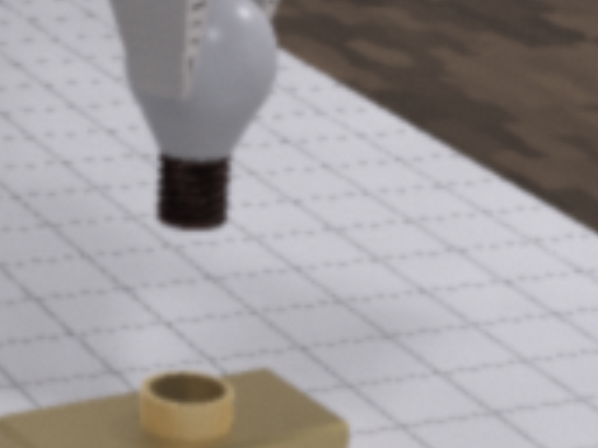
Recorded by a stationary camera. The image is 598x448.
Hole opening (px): (187, 388)
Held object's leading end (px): (191, 219)
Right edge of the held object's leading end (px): (225, 221)
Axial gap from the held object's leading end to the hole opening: 40 mm
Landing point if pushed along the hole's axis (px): (181, 380)

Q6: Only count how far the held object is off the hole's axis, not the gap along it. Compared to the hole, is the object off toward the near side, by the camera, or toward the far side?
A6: Toward the far side, 4 mm.

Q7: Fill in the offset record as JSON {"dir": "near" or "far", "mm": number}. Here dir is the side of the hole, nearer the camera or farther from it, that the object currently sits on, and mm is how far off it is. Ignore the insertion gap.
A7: {"dir": "far", "mm": 4}
